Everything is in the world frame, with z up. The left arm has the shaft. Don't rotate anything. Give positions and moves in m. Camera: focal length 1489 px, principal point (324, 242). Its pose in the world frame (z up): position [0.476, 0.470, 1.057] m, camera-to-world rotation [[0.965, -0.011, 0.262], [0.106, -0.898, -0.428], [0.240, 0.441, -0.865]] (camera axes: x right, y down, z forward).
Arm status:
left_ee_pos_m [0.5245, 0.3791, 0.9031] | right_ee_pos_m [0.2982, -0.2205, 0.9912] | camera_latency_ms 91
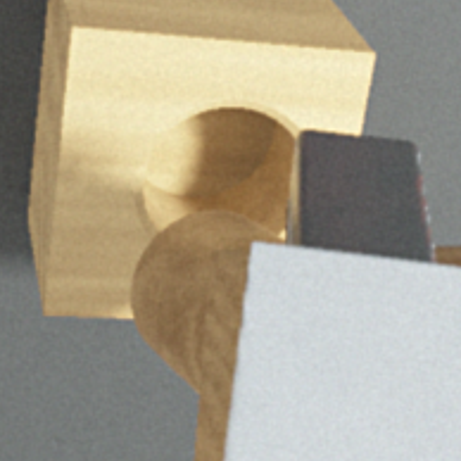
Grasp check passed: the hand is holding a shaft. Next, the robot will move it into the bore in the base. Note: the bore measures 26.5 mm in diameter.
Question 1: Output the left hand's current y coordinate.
0.3791
